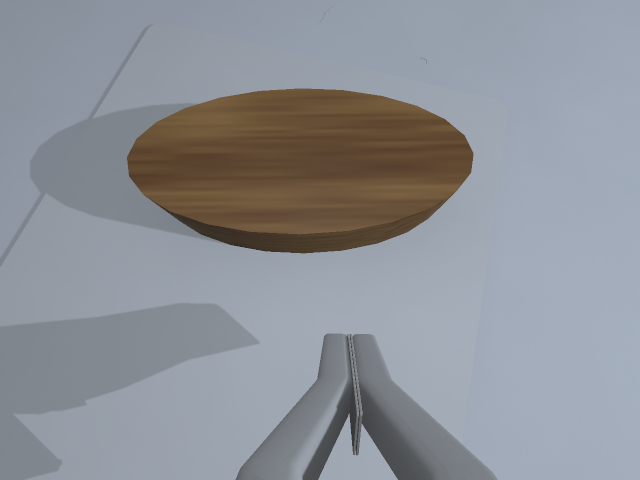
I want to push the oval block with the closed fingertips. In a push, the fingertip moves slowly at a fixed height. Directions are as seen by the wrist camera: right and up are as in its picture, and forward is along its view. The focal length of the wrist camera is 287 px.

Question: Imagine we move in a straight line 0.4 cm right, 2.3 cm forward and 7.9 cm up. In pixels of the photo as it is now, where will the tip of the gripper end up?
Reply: (353, 147)

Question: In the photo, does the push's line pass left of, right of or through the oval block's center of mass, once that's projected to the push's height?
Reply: Right of it

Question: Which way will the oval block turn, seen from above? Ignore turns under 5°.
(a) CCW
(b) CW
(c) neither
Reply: a

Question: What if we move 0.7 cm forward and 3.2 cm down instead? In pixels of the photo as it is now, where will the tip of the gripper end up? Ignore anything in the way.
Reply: (346, 431)
